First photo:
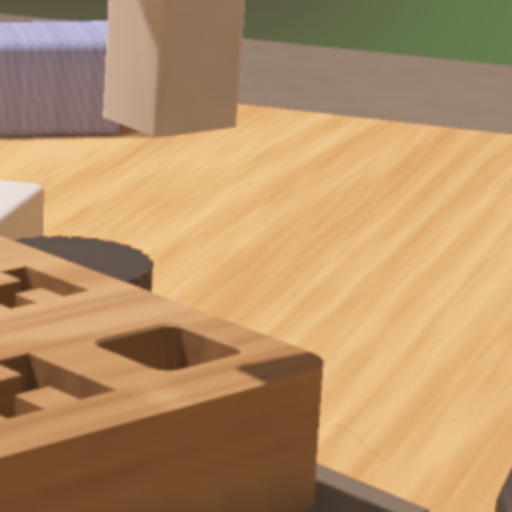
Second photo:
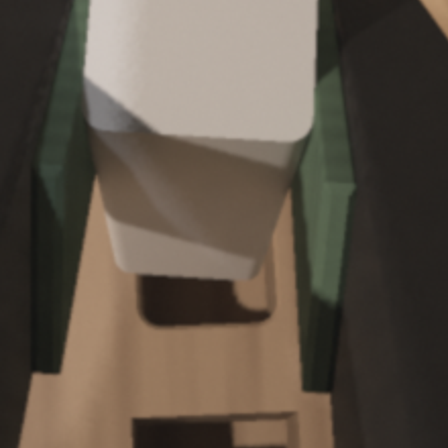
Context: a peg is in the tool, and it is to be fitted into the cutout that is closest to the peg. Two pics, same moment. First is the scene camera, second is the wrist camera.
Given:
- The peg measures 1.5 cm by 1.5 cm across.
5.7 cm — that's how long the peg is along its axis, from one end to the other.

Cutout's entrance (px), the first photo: [169, 346]
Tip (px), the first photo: [169, 121]
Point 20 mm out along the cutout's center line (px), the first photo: [175, 219]
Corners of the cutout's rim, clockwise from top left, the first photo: [90, 342], [173, 321], [248, 350], [165, 372]
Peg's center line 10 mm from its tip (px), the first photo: [173, 54]
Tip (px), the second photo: [191, 204]
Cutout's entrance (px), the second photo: [206, 256]
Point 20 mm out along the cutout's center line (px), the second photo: [209, 228]
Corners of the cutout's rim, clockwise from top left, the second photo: [135, 192], [269, 186], [278, 321], [141, 327]
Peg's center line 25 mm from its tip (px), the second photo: [194, 145]
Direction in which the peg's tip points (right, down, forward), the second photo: [0.03, 0.30, 0.95]
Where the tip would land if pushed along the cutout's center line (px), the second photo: [189, 257]
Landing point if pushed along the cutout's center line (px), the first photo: [159, 342]
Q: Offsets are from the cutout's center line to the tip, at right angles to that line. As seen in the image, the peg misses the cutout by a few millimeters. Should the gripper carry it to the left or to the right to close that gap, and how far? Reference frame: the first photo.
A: To the right, 1.5 mm
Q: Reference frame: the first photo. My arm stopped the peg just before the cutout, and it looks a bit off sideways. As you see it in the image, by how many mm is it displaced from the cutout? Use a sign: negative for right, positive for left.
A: +1.5 mm
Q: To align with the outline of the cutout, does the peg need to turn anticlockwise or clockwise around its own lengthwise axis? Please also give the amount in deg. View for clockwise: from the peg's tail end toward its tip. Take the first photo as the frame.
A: 6° anticlockwise
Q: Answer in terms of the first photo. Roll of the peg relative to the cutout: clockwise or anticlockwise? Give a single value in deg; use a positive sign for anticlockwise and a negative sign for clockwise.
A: -6
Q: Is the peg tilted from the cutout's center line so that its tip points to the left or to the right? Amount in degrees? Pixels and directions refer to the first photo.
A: 1° left
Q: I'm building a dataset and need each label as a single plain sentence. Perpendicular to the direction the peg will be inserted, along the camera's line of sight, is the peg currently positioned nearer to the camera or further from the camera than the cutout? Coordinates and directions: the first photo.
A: It is positioned further from the camera.
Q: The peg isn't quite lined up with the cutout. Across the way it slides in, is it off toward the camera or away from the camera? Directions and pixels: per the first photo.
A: away
